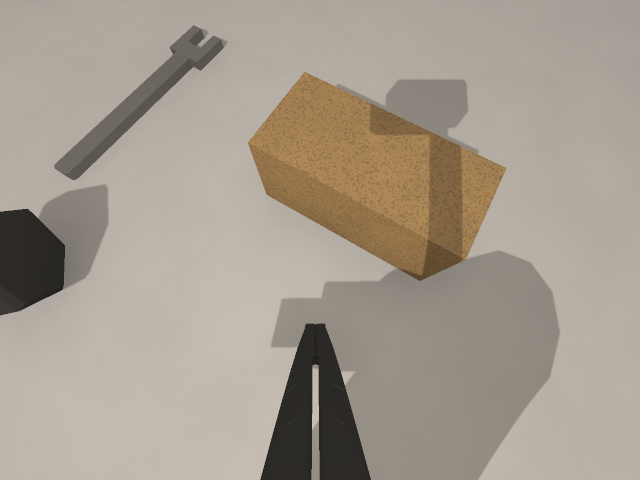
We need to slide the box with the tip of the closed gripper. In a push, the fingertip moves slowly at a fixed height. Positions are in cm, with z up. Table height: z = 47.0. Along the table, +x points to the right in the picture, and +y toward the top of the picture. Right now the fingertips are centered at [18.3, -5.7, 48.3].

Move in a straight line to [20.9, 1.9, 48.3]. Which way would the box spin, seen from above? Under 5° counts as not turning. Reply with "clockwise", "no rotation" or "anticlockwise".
no rotation

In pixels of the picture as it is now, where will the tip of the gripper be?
[355, 207]

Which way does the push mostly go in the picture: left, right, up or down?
up

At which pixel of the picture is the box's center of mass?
[366, 183]

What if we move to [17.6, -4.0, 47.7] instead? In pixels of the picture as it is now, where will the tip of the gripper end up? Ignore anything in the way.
[303, 298]
